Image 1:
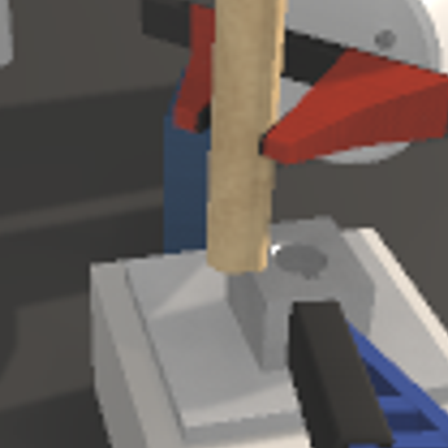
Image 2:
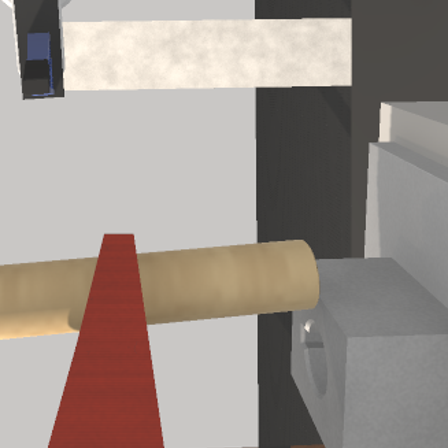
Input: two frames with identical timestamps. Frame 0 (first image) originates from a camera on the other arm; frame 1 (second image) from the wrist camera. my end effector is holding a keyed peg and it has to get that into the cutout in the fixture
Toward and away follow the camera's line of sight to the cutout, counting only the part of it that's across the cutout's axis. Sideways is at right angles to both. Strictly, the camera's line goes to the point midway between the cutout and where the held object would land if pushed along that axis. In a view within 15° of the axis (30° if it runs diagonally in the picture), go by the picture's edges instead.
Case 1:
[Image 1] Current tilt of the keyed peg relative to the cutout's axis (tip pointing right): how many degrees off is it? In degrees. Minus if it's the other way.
0
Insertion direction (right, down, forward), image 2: [1.00, -0.02, 0.03]
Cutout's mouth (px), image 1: (300, 256)
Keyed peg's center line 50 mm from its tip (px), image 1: (242, 82)
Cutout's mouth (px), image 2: (314, 358)
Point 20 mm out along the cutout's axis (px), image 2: (222, 361)
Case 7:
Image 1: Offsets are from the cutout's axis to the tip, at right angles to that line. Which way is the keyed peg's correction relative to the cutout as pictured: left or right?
Right
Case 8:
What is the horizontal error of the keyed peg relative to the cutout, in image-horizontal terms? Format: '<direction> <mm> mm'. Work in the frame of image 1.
left 18 mm
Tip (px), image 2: (307, 273)
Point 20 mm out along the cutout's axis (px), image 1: (306, 193)
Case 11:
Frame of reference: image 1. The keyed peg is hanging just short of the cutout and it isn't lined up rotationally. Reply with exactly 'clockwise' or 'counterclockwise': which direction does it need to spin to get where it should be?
clockwise
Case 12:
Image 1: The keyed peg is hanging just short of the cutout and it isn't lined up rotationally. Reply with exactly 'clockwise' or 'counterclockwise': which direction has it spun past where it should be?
counterclockwise
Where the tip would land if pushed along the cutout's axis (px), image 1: (231, 267)
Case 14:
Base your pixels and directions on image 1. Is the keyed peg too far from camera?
No
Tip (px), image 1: (232, 260)
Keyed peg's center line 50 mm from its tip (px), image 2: (69, 295)
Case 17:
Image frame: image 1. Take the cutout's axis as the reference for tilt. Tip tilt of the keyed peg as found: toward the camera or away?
As found, the tip is tilted 5° toward the camera.
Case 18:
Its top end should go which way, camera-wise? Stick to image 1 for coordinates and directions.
Toward the camera.
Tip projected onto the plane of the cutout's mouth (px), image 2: (316, 273)
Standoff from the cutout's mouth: 2 mm
